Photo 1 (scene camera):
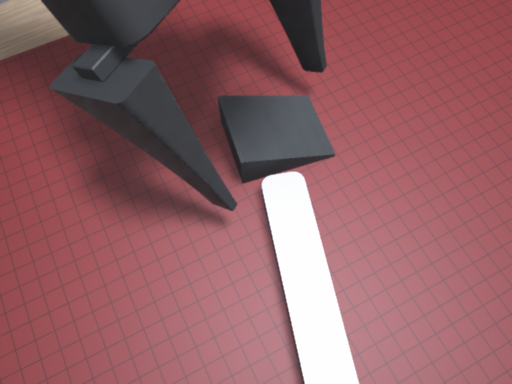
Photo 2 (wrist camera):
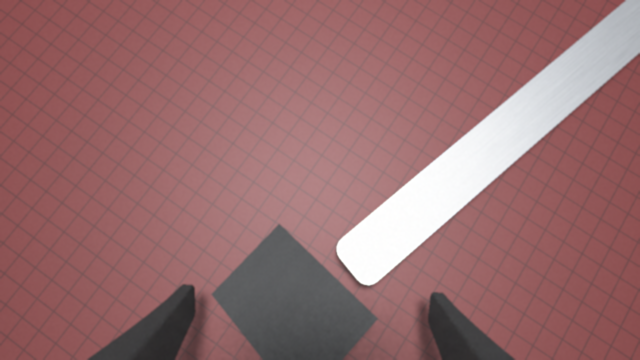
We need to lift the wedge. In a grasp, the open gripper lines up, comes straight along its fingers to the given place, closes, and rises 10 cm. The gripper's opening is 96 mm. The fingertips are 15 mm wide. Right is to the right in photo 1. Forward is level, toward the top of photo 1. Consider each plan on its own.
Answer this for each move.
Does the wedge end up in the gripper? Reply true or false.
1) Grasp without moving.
false
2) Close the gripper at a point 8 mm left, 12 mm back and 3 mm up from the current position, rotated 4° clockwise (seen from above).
false
